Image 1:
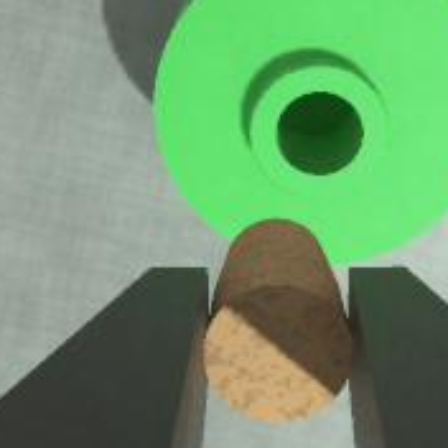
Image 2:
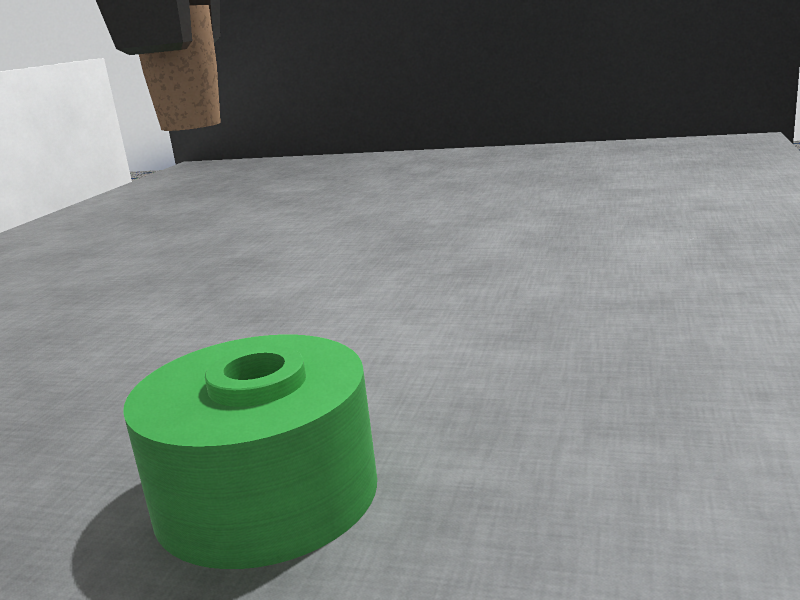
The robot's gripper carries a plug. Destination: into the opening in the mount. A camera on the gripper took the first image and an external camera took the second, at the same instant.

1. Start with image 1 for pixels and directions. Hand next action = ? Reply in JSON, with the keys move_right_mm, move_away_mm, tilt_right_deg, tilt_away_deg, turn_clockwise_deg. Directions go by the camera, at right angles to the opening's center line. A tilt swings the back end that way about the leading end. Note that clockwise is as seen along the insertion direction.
{"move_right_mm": 9.3, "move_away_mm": 2.8, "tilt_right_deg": -1, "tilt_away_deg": 0, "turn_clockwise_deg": 0}
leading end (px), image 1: [275, 264]
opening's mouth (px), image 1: [319, 133]
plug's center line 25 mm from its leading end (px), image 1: [278, 339]
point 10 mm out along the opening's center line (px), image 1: [321, 148]
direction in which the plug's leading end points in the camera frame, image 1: [-0.01, -0.24, 0.97]
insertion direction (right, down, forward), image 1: [0.01, -0.24, 0.97]
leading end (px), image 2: [191, 126]
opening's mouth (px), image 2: [254, 365]
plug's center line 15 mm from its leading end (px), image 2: [180, 67]
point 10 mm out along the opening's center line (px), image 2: [248, 336]
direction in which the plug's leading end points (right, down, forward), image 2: [0.10, 0.94, 0.34]
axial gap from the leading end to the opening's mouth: 75.5 mm
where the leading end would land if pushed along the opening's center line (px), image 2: [240, 380]
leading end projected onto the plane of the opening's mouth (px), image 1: [276, 123]
